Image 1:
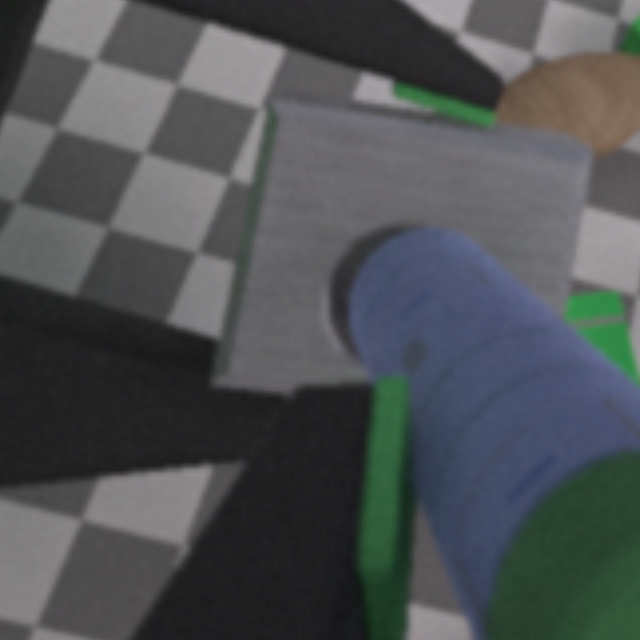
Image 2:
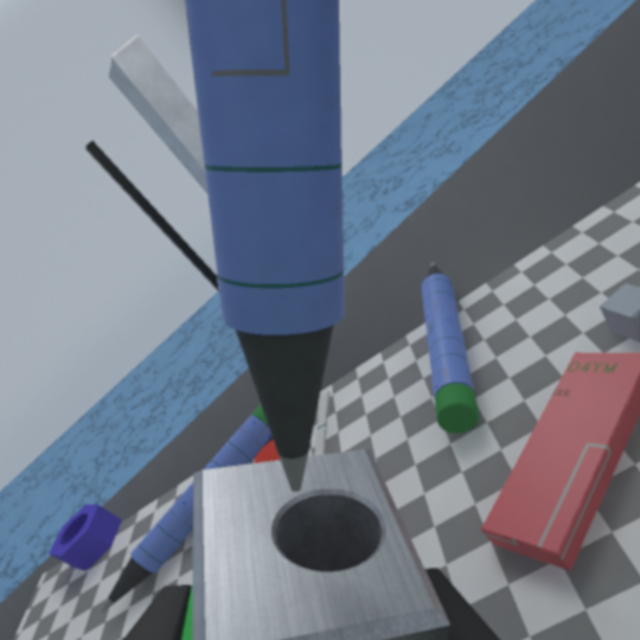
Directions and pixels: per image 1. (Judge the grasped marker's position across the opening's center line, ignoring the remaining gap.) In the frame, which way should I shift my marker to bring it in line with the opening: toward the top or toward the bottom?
bottom
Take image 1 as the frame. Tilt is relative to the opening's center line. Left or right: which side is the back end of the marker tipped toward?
Right
